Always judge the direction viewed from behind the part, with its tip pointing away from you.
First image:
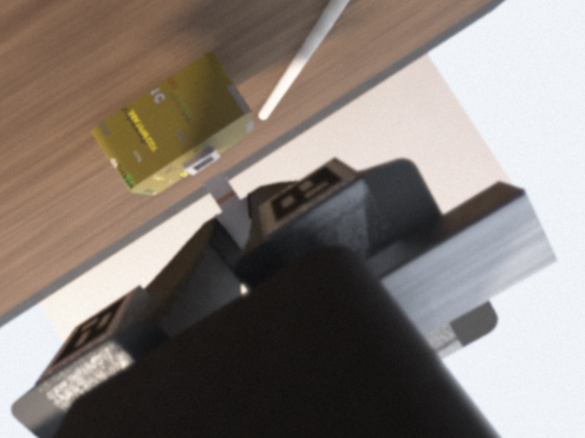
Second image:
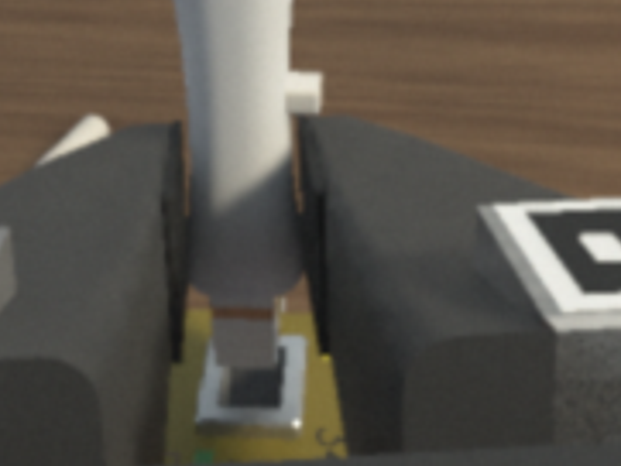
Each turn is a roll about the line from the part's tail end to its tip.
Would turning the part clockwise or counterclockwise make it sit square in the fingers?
Counterclockwise
